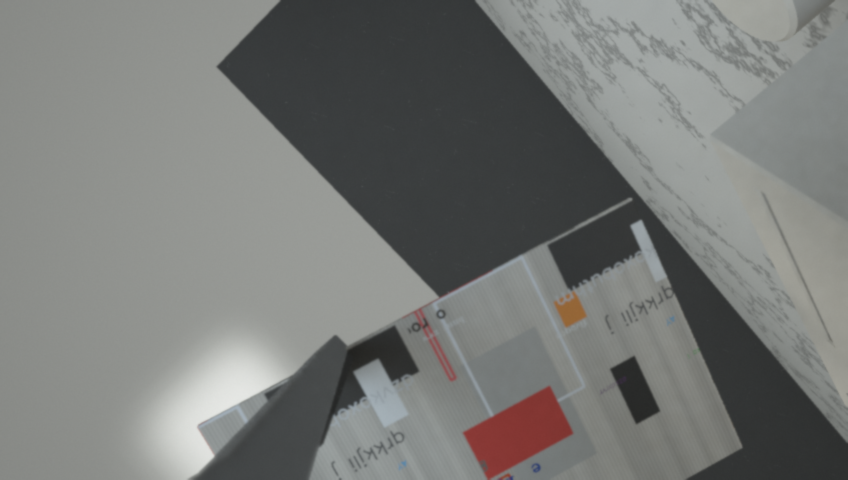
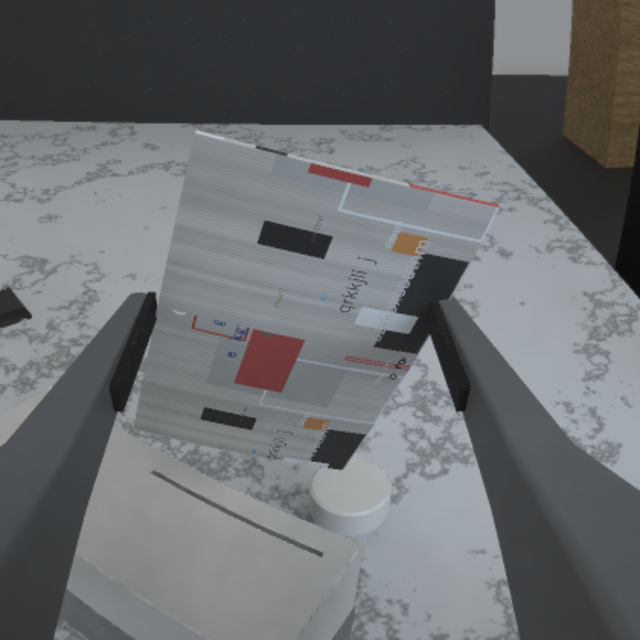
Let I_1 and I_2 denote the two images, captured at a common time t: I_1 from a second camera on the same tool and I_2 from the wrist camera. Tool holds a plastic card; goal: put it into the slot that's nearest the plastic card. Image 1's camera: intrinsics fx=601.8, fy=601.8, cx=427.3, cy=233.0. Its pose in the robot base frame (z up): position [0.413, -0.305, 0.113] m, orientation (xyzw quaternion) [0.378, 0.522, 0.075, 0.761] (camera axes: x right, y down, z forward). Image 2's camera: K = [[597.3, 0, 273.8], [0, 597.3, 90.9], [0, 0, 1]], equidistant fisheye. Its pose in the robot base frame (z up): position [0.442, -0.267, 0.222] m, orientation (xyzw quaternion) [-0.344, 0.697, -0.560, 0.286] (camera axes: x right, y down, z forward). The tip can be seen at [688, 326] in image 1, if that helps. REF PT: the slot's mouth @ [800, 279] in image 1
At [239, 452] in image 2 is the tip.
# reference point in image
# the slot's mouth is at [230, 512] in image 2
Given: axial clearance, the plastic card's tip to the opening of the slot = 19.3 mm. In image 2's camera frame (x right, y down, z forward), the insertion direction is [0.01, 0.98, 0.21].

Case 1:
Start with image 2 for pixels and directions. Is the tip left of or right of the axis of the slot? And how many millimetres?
Right, 3.6 mm

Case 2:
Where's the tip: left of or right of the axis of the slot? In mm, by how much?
Right, 3.6 mm
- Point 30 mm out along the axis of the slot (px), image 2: [223, 437]

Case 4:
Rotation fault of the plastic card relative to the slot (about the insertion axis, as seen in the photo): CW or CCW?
CCW

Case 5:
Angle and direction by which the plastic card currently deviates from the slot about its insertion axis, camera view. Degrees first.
30.3° counterclockwise
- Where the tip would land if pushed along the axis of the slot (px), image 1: [774, 259]
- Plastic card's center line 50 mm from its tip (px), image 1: [451, 454]

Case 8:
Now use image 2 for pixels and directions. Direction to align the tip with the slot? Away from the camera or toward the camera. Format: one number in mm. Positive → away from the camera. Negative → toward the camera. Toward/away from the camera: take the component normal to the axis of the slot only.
-4.8

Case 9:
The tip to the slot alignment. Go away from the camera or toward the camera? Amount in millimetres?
Toward, 4.8 mm
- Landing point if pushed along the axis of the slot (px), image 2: [243, 498]

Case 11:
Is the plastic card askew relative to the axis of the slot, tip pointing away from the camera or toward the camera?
Away

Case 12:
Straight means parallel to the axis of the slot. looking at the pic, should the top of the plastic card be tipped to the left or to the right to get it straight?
left
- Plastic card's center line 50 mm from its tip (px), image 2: [295, 322]
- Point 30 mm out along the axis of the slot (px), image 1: [661, 385]

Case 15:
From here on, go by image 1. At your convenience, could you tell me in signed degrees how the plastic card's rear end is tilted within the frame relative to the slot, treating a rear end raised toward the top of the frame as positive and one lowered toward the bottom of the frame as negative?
+8.2°

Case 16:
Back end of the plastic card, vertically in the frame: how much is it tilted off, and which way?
8.2°, up

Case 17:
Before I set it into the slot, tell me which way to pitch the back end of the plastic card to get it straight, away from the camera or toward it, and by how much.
Away from the camera by 17.1°

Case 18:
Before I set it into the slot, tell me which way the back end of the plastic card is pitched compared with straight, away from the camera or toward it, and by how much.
Toward the camera by 17.1°
